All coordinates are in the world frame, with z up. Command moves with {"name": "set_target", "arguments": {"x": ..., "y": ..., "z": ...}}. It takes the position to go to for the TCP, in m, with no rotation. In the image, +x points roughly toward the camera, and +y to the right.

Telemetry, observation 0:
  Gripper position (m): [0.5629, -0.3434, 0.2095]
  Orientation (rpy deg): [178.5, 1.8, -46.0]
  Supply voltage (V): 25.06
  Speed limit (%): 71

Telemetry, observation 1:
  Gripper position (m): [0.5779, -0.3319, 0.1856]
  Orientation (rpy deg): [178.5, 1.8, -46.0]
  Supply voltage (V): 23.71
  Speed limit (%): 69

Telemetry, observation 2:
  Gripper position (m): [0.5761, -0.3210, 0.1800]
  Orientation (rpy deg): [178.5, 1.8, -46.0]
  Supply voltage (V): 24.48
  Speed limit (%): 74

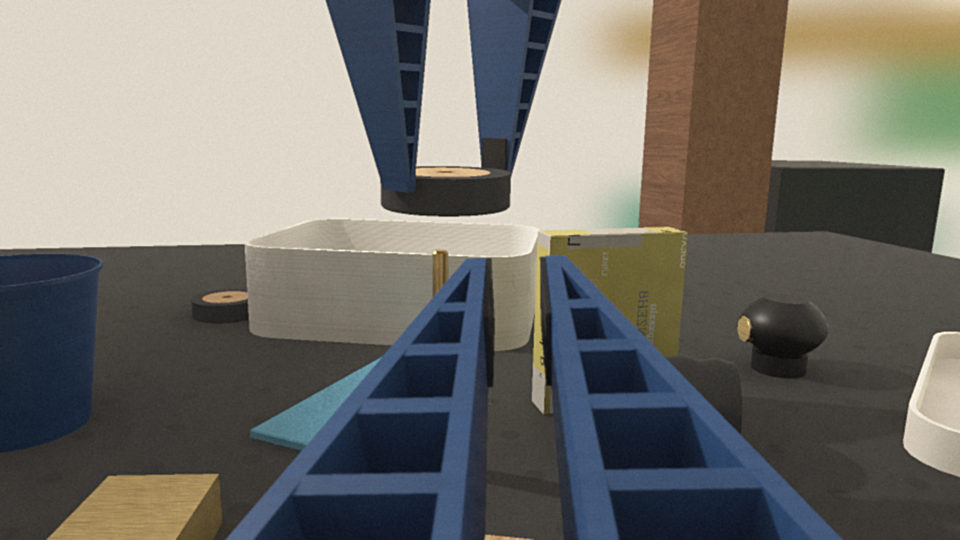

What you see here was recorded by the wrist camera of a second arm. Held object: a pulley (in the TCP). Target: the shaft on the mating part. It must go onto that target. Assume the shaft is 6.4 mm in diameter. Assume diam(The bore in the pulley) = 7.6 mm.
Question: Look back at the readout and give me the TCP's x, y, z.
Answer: [0.5761, -0.3210, 0.1800]

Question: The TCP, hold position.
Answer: {"name": "set_target", "arguments": {"x": 0.5761, "y": -0.3210, "z": 0.1800}}

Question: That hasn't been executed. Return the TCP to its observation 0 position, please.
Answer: {"name": "set_target", "arguments": {"x": 0.5629, "y": -0.3434, "z": 0.2095}}
